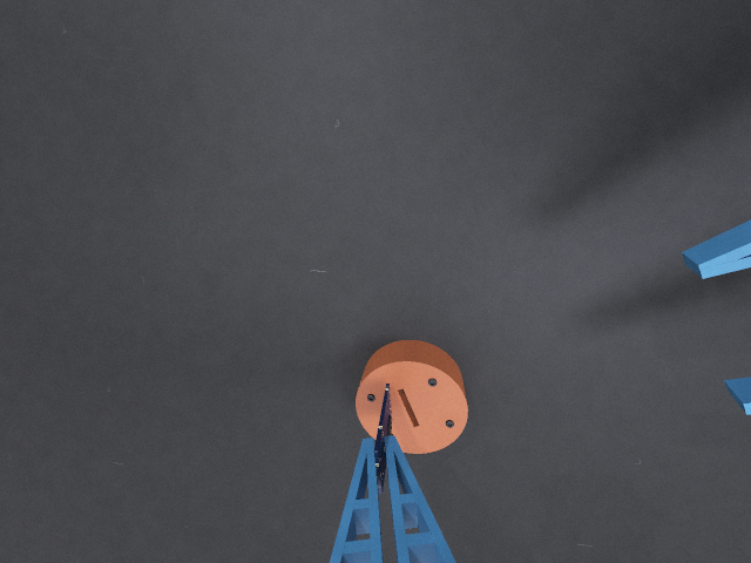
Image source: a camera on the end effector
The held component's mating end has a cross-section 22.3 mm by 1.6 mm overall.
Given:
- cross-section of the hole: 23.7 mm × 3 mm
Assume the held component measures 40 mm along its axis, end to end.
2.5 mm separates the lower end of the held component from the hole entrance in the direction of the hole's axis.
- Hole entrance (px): (408, 408)
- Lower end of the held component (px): (389, 401)
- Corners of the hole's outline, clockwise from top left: (397, 390), (403, 389), (419, 426), (414, 427)
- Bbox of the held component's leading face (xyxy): [386, 383, 392, 419]
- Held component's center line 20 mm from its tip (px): (384, 432)
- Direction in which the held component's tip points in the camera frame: [0.15, -0.33, 0.93]
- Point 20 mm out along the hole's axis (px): (406, 439)
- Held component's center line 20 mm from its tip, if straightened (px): (384, 432)
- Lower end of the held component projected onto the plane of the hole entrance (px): (389, 398)
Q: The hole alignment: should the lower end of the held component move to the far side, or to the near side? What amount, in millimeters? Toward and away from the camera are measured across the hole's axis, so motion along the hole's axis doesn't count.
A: 4 mm to the far side
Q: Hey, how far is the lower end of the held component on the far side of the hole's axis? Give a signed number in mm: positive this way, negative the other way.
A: -4
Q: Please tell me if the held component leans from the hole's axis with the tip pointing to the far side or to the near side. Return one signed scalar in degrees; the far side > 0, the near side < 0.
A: -1.2
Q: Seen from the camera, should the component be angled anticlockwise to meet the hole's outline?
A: Yes
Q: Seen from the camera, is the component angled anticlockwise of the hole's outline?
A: No
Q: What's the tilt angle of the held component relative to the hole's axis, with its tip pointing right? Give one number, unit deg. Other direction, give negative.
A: -0.3
